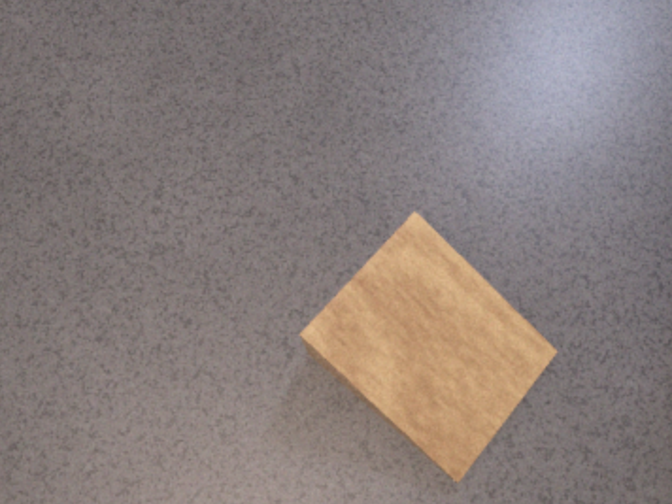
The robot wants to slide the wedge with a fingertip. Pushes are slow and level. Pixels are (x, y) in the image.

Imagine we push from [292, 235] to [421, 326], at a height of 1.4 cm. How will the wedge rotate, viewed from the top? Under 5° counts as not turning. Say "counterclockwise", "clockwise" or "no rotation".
no rotation
